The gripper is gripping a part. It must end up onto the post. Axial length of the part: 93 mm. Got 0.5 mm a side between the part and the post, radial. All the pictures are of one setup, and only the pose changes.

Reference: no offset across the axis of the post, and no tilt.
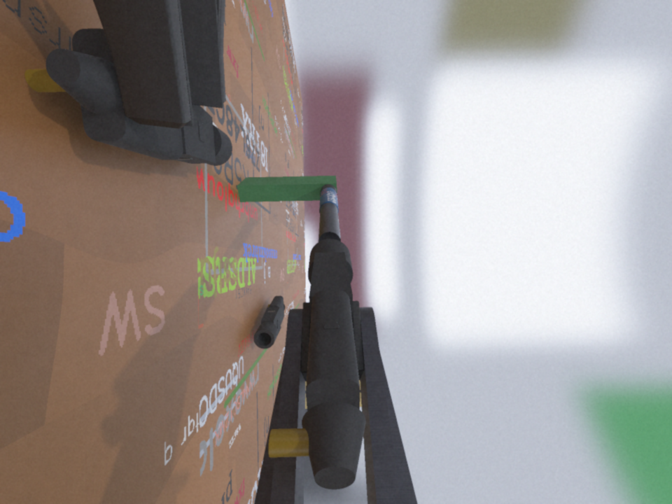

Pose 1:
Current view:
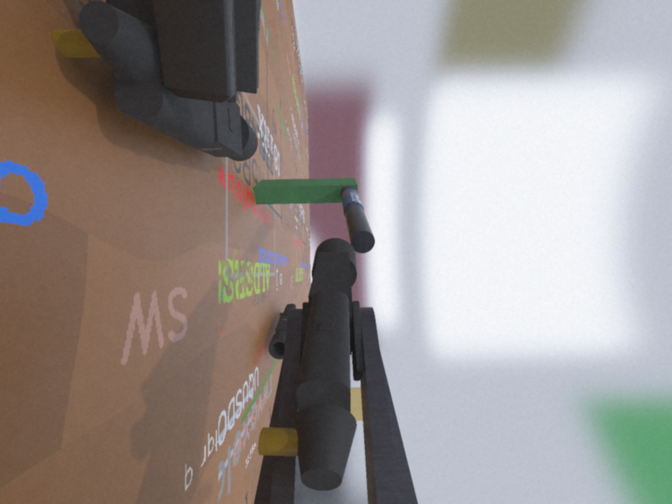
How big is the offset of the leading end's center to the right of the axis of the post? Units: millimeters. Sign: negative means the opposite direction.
-14.2

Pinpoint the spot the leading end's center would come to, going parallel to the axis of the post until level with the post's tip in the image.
(334, 250)

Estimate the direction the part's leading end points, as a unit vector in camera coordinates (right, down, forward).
[0.04, -0.46, 0.89]

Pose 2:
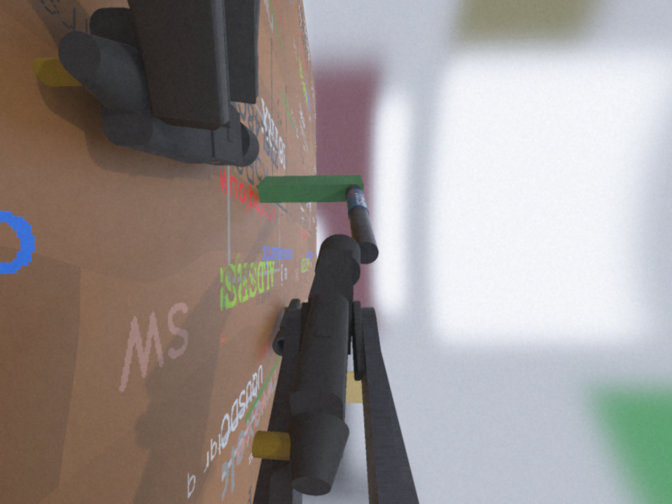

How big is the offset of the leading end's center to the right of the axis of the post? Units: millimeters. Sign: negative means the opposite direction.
-12.2

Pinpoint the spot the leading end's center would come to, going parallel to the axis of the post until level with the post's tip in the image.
(339, 250)

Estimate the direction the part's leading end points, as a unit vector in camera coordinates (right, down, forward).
[0.08, -0.50, 0.86]

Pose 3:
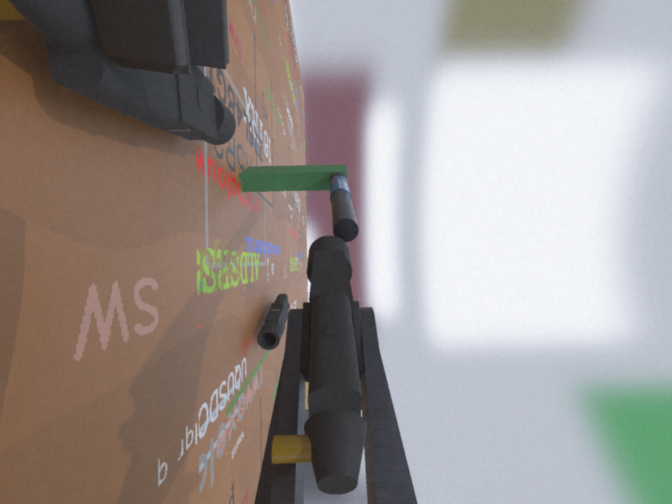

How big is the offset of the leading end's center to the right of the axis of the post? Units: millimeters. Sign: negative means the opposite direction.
-8.7

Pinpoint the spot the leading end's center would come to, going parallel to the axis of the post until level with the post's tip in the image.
(328, 250)

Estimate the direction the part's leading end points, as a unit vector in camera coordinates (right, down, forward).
[-0.03, -0.49, 0.87]
